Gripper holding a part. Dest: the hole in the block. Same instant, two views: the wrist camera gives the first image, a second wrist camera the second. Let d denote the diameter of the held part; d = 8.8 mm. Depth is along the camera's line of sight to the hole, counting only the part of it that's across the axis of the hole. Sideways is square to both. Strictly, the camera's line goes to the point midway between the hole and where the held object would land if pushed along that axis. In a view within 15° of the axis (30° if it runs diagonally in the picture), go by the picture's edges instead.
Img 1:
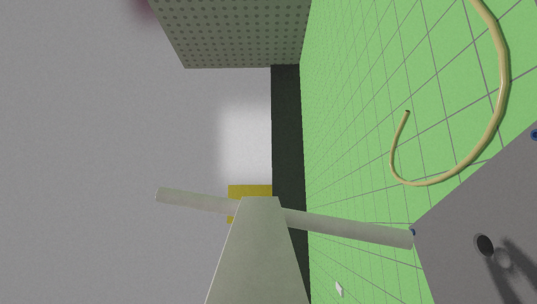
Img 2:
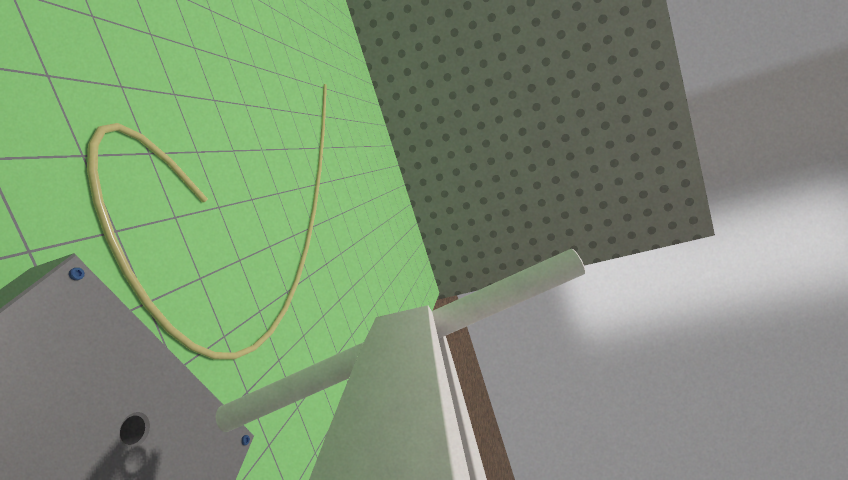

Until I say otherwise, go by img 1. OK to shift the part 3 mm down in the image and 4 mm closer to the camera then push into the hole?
Not yet. That move goes the wrong way. Swing the part's rear end 11.0° down in the image and 7.3° closer to the camera, pivoting on its tip. Move the part 3 mm down in the image and 4 mm farther from the camera. Then push it straight in.
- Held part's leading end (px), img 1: [409, 240]
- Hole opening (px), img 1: [482, 245]
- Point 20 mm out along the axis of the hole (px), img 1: [439, 245]
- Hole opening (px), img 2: [135, 429]
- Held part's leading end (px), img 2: [224, 418]
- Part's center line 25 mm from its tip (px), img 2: [288, 390]
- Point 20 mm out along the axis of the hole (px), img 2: [179, 421]
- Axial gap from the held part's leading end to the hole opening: 35 mm
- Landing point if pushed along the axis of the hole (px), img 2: [145, 432]
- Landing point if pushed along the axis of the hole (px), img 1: [487, 239]
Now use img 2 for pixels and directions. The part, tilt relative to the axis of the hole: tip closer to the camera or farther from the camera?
Closer
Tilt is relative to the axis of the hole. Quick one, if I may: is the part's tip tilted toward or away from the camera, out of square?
Toward
